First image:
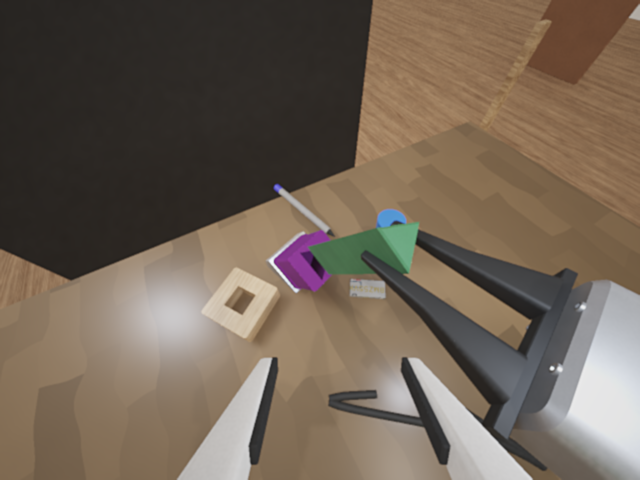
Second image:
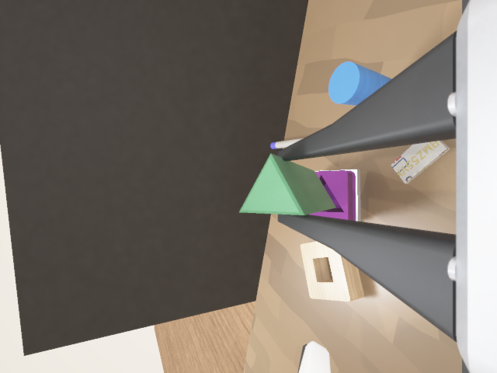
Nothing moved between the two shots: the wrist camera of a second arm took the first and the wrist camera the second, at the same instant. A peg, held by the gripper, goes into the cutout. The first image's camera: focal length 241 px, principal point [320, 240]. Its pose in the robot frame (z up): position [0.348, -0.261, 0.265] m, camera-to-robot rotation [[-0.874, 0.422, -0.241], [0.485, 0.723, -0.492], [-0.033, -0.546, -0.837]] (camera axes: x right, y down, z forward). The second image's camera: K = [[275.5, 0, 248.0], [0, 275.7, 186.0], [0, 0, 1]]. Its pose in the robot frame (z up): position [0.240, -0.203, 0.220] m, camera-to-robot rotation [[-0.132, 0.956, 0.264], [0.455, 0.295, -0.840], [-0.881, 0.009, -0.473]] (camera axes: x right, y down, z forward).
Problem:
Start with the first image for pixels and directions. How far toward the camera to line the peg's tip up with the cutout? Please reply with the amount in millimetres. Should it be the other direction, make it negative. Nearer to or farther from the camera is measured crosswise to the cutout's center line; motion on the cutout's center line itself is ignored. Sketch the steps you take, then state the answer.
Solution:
Tip at [324, 254], cutout at [318, 260]
Gap along the axis ≈ 11.6 mm
Pushed straight in, it lands at [319, 254]
Its miss has a component of 1.5 px away from the camera
Scale that way ≈ 0.95 px/mm
Offset = 1.5 / 0.95 = 1.6 mm
Answer: 1.6

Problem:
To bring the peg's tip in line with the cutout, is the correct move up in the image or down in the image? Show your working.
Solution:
Tip at [324, 254], cutout at [318, 260]
Gap along the axis ≈ 11.6 mm
Pushed straight in, it lands at [319, 254]
Its miss has a component of 4.9 px up in the image
Scale that way ≈ 1.04 px/mm
Offset = 4.9 / 1.04 = 4.7 mm
Answer: Down
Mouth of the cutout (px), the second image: [321, 199]
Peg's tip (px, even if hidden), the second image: [314, 194]
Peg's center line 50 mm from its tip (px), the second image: [297, 194]
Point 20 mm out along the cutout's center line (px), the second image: [316, 200]
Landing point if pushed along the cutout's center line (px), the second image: [317, 194]
